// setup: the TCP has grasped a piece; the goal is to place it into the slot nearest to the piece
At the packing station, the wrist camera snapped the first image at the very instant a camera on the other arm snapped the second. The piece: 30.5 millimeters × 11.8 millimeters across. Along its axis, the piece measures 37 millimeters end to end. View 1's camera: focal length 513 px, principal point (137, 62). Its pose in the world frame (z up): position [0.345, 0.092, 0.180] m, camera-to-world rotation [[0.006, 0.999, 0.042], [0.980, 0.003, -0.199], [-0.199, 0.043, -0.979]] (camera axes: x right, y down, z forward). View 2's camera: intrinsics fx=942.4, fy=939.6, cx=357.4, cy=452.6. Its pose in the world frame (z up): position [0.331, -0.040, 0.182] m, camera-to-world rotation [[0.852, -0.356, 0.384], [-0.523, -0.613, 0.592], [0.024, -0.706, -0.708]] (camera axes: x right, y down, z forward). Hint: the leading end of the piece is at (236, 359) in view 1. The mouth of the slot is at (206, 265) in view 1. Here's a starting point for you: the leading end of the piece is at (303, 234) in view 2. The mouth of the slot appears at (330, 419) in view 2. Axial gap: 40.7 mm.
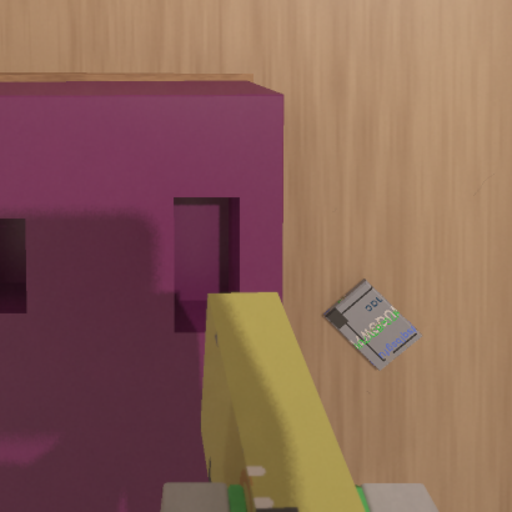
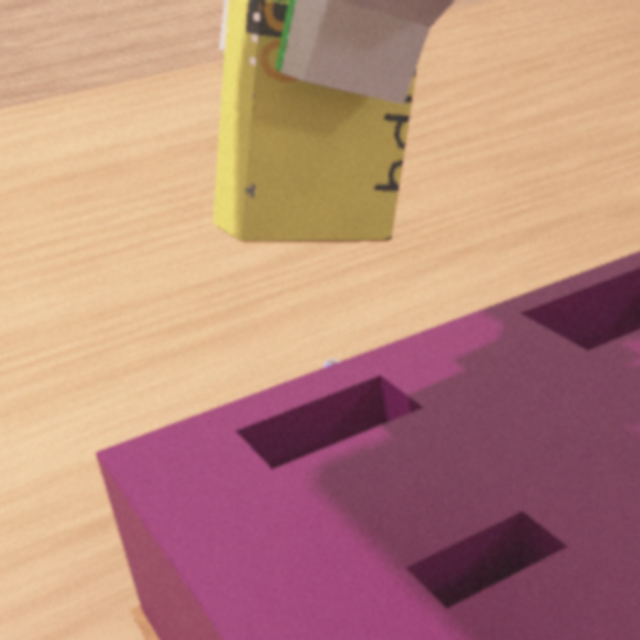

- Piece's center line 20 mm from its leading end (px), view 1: (267, 480)
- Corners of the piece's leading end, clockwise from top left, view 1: (210, 293), (272, 292), (259, 419), (203, 420)
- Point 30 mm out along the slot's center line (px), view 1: (226, 331)
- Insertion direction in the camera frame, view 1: [0.01, -0.04, 1.00]
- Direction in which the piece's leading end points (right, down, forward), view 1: [-0.03, -0.31, 0.95]
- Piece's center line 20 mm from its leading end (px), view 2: (316, 119)
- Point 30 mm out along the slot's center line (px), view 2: (314, 286)
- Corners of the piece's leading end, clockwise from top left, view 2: (217, 227), (357, 227), (386, 241), (242, 243)
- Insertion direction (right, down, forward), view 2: [0.08, 0.81, 0.58]
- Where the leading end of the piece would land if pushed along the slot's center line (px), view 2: (325, 420)
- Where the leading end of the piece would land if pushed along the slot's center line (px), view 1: (206, 261)
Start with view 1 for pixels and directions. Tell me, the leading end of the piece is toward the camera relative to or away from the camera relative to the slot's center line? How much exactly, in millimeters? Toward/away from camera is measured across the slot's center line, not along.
Toward, 1 mm
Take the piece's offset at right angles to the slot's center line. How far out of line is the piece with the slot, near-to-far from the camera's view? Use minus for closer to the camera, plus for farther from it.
-1 mm
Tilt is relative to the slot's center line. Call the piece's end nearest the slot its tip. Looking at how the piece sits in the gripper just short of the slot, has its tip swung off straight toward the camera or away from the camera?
Its tip has swung 15° toward the camera.
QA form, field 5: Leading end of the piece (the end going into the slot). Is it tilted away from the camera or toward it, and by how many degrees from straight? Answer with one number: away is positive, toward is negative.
-15°
